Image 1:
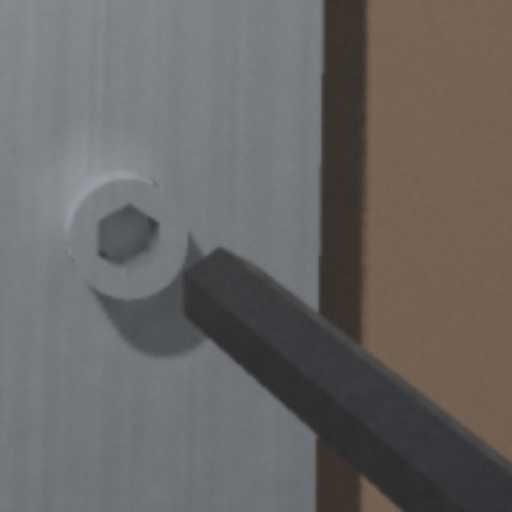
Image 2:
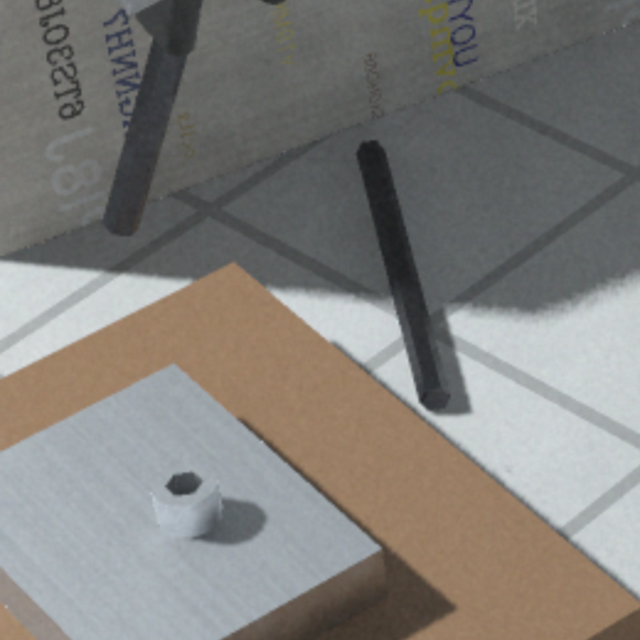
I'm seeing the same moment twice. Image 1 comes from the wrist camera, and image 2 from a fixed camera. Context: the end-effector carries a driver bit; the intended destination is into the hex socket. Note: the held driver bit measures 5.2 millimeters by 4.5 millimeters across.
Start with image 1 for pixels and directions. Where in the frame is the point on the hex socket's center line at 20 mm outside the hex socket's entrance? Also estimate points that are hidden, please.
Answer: (161, 279)
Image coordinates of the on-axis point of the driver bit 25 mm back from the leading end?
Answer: (461, 491)
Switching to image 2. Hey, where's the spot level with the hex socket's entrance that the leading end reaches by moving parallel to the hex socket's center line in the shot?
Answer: (169, 472)
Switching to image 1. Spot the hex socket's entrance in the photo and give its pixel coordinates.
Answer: (128, 239)
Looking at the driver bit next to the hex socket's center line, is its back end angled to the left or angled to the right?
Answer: right
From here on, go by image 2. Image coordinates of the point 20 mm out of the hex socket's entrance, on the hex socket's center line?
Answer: (163, 379)
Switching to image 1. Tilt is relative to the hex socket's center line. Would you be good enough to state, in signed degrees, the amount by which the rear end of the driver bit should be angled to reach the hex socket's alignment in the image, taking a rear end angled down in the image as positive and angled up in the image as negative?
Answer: -12°
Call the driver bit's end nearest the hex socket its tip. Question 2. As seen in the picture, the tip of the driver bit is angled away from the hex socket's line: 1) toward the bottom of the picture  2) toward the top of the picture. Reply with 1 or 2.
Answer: 2
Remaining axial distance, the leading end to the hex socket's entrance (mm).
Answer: 46 mm
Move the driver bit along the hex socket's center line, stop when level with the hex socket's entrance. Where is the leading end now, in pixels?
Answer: (125, 193)
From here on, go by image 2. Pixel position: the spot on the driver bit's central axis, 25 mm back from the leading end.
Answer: (160, 83)
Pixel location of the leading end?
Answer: (119, 227)
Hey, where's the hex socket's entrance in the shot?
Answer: (184, 483)
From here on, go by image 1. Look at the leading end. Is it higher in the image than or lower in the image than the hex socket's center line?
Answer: higher
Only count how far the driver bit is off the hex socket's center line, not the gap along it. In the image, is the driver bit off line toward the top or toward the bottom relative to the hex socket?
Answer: Toward the top
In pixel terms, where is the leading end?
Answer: (216, 287)
